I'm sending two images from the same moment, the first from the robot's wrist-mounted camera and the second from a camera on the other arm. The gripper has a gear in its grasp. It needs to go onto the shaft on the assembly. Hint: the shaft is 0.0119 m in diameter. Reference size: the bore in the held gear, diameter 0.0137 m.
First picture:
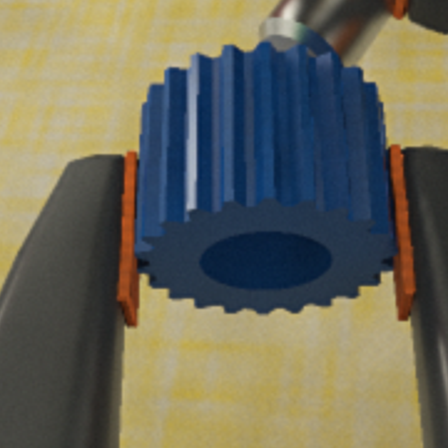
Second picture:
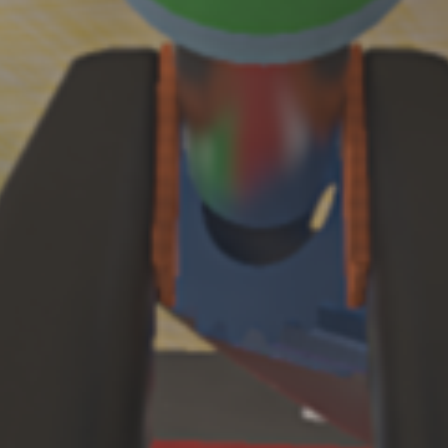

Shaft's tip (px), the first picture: [295, 63]
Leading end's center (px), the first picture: [262, 114]
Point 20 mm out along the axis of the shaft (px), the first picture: [198, 193]
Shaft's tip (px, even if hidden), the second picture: [260, 160]
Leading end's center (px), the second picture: [266, 187]
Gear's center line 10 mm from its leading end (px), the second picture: [326, 213]
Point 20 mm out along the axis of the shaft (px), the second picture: [260, 222]
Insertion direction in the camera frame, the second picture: [0.00, -0.40, -0.92]
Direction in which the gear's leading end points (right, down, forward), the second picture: [-0.55, -0.34, -0.76]
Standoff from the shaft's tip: 7.9 mm
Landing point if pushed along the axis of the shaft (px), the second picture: [266, 160]
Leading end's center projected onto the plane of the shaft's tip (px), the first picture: [298, 65]

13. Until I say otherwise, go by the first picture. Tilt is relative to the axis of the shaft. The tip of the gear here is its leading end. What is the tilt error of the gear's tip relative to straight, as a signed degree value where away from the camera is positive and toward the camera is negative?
+13°

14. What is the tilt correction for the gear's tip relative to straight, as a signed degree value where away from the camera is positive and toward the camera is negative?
-13°

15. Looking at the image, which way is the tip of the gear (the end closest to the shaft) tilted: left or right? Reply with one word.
left
